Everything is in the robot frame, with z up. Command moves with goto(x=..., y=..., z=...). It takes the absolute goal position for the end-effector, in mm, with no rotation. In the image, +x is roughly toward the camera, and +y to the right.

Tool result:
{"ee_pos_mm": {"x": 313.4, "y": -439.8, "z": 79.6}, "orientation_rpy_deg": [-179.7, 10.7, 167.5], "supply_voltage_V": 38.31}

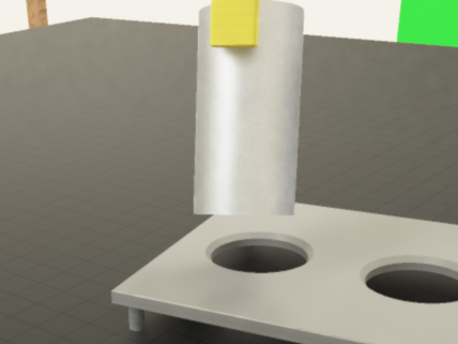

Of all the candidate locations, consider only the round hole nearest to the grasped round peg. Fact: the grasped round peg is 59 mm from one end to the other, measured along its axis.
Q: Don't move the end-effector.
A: goto(x=313.4, y=-439.8, z=79.6)
